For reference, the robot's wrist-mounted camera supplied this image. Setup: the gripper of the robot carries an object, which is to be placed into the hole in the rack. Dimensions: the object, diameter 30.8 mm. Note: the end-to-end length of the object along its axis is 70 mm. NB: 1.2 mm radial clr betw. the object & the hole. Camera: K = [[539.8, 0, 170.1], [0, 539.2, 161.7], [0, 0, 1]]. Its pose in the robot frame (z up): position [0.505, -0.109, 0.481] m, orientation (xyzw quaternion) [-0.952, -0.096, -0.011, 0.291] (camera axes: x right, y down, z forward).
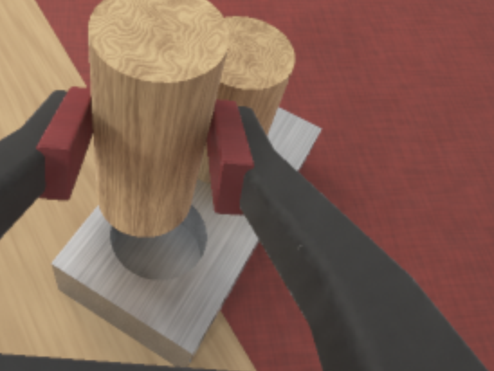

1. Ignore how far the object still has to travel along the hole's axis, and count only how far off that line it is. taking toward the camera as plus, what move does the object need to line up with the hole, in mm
+6 mm
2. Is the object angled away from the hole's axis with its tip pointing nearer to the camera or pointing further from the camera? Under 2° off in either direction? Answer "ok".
ok
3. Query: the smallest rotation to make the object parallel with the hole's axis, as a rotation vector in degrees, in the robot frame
[1, 0, 0]
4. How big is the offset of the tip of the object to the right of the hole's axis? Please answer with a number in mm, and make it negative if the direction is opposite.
-6
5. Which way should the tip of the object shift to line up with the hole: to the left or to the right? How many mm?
right, 6 mm
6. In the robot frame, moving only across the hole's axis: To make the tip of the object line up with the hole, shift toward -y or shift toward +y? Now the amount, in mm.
-y, 5 mm
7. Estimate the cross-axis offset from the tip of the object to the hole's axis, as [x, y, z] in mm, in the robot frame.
[6.7, -5.4, 0.0]
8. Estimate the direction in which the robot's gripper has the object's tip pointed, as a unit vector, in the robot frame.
[-0.01, -0.01, -1.00]
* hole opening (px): (158,234)
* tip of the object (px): (144,194)
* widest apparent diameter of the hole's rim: 97 px
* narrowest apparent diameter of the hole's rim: 87 px
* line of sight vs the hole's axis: 26°
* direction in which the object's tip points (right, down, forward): [-0.09, 0.56, 0.82]
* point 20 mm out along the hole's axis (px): (162,205)
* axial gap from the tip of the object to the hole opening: 16 mm
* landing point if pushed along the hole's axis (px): (143,216)
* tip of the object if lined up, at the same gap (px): (161,212)
